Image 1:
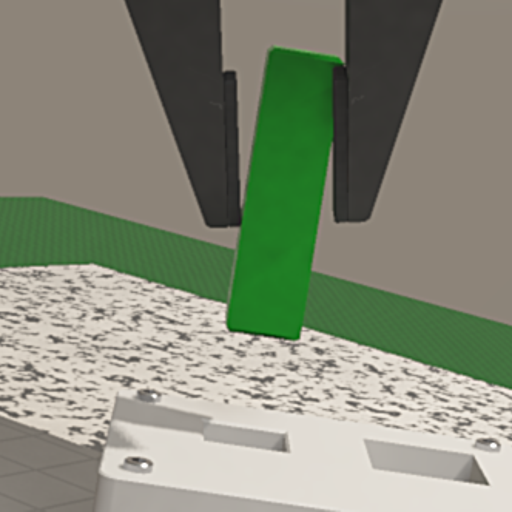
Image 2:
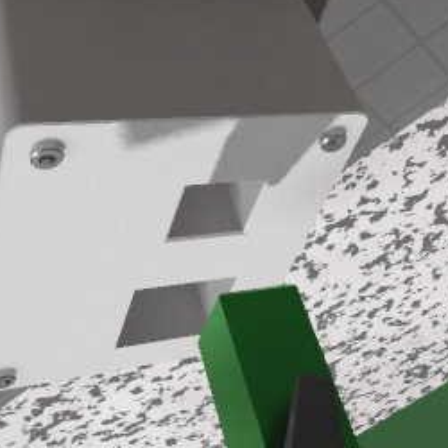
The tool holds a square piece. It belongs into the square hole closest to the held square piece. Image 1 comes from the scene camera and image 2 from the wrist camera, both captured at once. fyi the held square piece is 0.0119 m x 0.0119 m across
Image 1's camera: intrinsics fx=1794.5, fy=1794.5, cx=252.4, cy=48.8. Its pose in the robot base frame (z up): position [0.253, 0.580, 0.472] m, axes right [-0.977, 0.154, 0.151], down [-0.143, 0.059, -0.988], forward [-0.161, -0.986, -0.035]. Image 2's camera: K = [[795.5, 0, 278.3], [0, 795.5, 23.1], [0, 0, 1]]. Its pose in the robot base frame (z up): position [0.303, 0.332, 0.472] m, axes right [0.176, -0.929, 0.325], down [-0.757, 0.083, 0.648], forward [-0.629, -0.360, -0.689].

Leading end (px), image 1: (261, 330)
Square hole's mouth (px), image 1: (245, 435)
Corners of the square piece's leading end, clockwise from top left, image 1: (229, 320), (291, 329), (294, 342), (229, 332)
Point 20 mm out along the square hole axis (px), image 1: (263, 313)
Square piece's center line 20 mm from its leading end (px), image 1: (280, 208)
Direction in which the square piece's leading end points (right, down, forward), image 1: [-0.16, 0.99, 0.03]
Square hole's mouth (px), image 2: (216, 211)
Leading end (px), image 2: (244, 308)
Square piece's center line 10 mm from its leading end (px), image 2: (266, 375)
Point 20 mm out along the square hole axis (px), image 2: (254, 325)
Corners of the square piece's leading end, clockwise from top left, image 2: (220, 293), (287, 283), (266, 322), (202, 333)
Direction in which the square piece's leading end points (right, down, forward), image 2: [-0.33, -0.65, 0.68]
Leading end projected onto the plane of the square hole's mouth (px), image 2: (212, 211)
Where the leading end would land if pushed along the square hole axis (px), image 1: (245, 436)

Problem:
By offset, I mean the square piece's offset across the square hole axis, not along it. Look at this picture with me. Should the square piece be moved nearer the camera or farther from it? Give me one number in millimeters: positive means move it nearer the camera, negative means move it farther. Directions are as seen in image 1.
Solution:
-0.7 mm

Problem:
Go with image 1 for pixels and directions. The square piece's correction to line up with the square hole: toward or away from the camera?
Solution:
Away

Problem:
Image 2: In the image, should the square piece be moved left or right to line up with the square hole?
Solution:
Right
